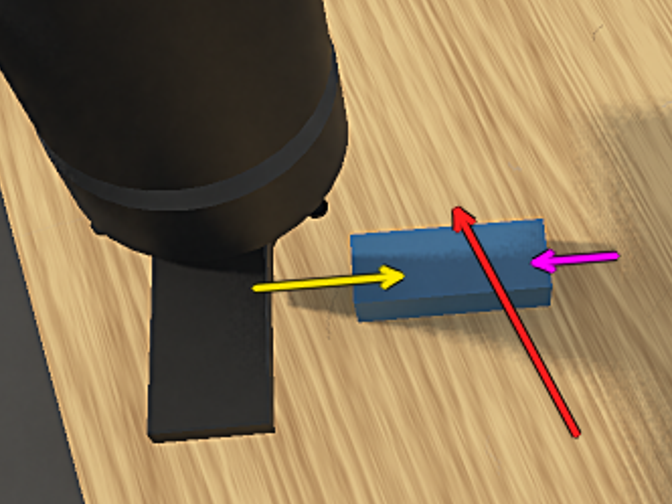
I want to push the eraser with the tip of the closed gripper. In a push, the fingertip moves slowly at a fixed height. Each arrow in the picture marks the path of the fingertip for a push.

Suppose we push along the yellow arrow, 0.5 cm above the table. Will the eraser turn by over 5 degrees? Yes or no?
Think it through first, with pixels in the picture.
The push goes from [255, 288] to [399, 276].
In the picture, it goes mostly right.
The center of mass is at [450, 270].
The push's line passes through the center of mass.
Pushing right, through the center of mass, slides it with almost no turn.
Answer: No
